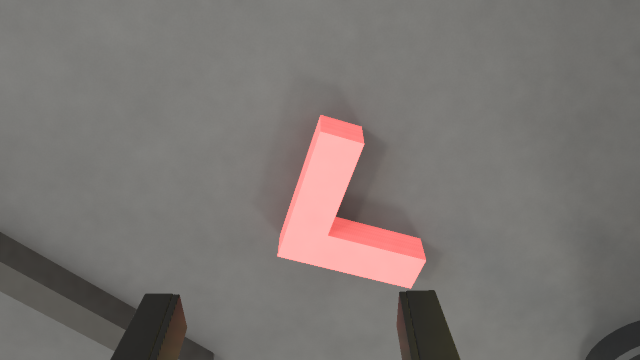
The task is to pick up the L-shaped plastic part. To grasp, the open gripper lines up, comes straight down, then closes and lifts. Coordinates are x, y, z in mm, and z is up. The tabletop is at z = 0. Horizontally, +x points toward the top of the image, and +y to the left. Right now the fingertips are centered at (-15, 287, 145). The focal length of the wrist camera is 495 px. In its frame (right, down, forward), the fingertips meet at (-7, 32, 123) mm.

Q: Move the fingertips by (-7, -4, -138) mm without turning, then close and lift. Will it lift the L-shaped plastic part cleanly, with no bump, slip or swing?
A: No.

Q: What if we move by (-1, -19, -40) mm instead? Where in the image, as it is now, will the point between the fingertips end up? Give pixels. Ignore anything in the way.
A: (358, 219)

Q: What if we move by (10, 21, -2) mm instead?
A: (203, 271)

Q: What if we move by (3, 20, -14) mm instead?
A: (218, 261)

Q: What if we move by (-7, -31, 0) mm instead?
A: (411, 329)

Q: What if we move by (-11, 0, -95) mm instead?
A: (304, 161)

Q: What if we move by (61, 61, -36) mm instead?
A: (42, 20)

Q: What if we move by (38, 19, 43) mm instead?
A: (123, 345)
